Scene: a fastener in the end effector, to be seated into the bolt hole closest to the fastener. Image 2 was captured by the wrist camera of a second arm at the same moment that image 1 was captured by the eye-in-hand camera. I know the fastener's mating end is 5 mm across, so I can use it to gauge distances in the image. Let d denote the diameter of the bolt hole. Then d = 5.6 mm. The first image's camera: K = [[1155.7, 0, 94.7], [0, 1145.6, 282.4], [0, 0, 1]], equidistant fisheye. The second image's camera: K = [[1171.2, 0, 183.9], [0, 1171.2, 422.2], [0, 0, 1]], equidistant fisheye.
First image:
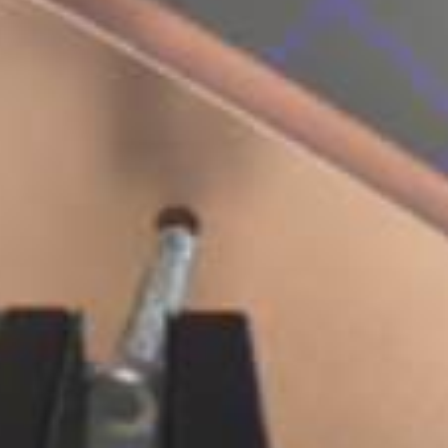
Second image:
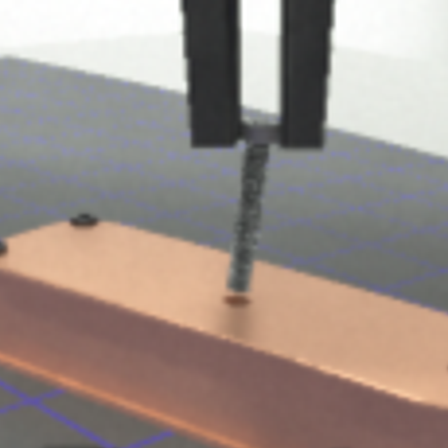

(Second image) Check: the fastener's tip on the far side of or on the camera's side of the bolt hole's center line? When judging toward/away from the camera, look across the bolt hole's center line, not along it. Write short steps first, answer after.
The second image: tip at x=238, y=290, bolt hole at x=237, y=300
The first image: tip at x=177, y=245, bolt hole at x=177, y=226
Let g be the gap along the axis, d the offset away from the second image's camera, and s the offset to the right in the second image
s ≈ 0.1 mm
In the second image it looks 2.0 mm out along the axis: 0.94 g + 0.34 d = 2.0
In the first image it looks 2.2 mm out along the axis: 0.46 g + 0.87 d + 0.2 s = 2.2
Solving: g = 1.5 mm, d = 1.7 mm
Final answer: far side

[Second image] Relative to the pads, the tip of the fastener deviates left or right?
left

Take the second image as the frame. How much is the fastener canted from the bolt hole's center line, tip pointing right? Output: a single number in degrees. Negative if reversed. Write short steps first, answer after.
Tip at x=238, y=290
30 mm back along its center line: x=258, y=139
If it were straight, that would be at x=246, y=138
The difference has a component of 11.9 px right
At about 5.42 px/mm, that's 11.9 / 5.42 = 2.2 mm
Its rear end leans asin(2.2 / 30) = 4° that way, so its tip points left
Final answer: -4

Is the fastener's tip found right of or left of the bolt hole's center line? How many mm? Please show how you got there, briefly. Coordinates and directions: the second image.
Tip at x=238, y=290, bolt hole at x=237, y=300
Gap along the axis ≈ 1.5 mm
Pushed straight in, it lands at x=237, y=297
Its miss has a component of 0.3 px right
Scale that way ≈ 5.19 px/mm
Offset = 0.3 / 5.19 = 0.1 mm
Final answer: 0.1 mm right

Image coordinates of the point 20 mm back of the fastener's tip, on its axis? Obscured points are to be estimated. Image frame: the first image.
x=147, y=332

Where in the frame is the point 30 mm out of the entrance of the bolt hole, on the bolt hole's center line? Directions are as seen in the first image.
x=152, y=363

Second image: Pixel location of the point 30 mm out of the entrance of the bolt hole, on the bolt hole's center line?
x=245, y=148

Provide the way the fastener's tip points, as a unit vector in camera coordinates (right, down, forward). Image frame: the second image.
[-0.11, 0.89, 0.44]

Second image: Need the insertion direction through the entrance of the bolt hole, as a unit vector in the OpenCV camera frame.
[-0.04, 0.90, 0.44]

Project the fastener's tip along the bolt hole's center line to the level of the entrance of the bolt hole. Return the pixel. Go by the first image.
x=178, y=239

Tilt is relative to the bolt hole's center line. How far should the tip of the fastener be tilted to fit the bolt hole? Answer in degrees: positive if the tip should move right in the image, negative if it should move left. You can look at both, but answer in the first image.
-4°

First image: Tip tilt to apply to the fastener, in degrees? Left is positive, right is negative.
+4°
